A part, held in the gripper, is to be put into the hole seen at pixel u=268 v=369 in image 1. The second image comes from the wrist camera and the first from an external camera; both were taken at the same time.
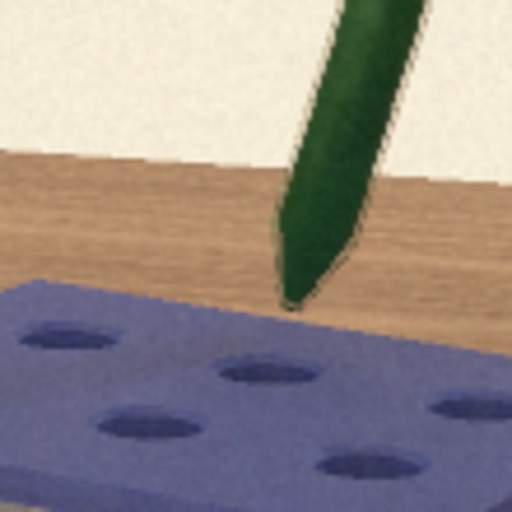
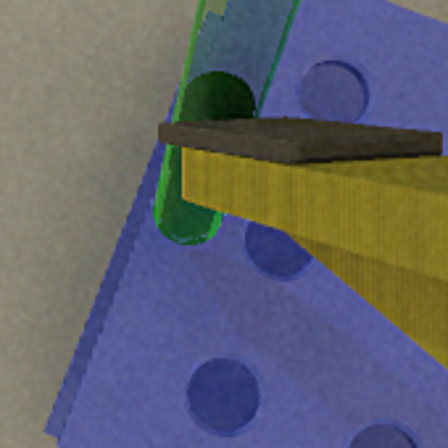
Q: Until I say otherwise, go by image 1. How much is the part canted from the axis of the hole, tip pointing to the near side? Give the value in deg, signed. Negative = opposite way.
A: 1.1
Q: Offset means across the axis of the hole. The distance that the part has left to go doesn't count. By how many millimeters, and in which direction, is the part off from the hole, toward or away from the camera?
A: 12.6 mm away from the camera
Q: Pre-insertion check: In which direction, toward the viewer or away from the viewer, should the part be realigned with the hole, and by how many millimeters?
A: Toward the viewer, 12.6 mm
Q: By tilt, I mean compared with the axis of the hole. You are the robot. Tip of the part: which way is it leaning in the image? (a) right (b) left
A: b
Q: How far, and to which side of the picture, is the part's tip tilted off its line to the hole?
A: 15.1° to the left
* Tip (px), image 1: [289, 309]
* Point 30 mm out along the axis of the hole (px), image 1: [278, 28]
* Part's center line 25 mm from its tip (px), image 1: [371, 46]
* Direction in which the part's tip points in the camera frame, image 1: [-0.31, 0.93, 0.20]
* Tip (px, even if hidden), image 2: [181, 234]
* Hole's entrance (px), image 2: [281, 240]
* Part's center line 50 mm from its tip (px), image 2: [238, 34]
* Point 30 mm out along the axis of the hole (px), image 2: [352, 213]
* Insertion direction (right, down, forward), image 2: [0.05, 0.19, 0.98]
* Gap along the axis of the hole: 2.3 mm
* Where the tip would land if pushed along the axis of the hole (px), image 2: [178, 236]
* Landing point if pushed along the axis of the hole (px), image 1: [289, 333]
